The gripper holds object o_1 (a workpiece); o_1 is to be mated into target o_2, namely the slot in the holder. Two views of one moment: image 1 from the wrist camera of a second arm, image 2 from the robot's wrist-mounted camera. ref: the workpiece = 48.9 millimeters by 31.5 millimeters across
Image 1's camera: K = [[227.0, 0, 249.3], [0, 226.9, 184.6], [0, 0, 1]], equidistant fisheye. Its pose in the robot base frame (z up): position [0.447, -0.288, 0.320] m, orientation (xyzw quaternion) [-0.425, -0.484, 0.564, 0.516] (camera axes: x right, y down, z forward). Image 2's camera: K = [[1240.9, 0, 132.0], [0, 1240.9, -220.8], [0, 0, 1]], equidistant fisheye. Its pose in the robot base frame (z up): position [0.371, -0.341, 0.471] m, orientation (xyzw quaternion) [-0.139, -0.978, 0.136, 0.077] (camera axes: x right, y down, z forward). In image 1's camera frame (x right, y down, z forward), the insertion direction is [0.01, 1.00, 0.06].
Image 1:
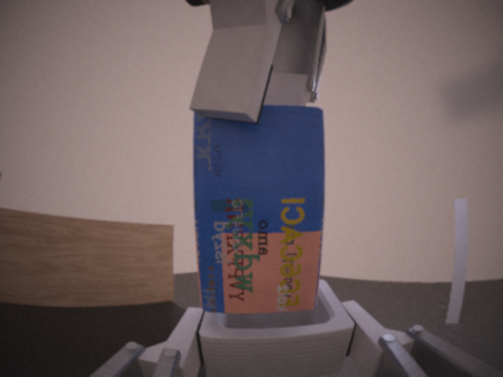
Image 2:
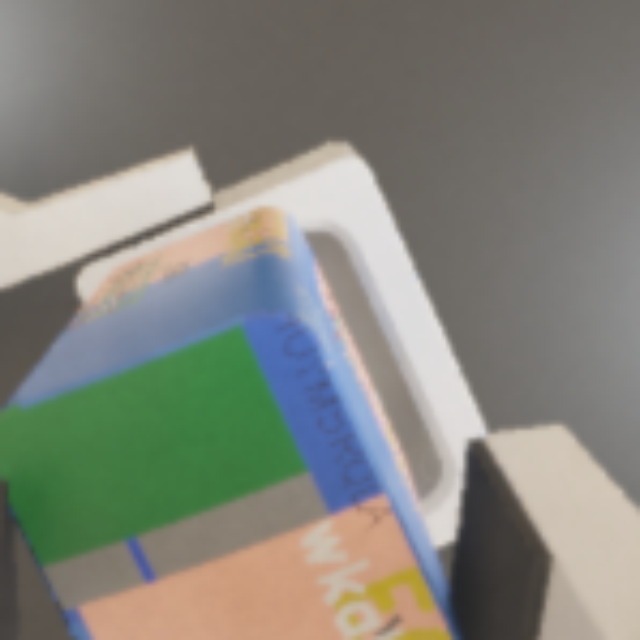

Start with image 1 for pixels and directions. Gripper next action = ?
Move the workpiece 7.9 mm right and 4.8 mm farther from the camera. Then guide it straight in.
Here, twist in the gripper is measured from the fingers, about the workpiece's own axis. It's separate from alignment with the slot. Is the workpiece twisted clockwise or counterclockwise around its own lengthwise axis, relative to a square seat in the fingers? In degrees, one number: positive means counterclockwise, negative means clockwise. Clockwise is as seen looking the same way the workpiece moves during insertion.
23
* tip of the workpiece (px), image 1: (258, 294)
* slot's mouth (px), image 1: (274, 304)
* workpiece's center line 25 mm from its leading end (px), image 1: (258, 244)
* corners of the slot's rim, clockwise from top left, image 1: (226, 289), (315, 286), (334, 319), (219, 325)
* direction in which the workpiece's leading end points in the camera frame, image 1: [0.01, 1.00, 0.06]
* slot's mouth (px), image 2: (298, 401)
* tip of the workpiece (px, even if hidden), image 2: (252, 380)
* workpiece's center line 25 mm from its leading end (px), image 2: (250, 427)
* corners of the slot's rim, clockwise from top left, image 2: (137, 300), (332, 218), (455, 491), (263, 569)
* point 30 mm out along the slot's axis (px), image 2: (302, 460)
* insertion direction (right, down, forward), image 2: [0.11, 0.22, 0.97]
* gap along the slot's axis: 8.9 mm
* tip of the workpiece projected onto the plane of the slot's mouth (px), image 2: (253, 366)
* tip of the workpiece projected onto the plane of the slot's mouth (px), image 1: (258, 310)
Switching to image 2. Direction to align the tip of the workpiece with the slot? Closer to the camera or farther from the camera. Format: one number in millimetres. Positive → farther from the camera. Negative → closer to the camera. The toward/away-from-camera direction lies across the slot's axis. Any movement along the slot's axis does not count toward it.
6.0
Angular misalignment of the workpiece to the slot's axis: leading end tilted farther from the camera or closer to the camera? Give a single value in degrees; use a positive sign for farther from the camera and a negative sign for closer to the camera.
0
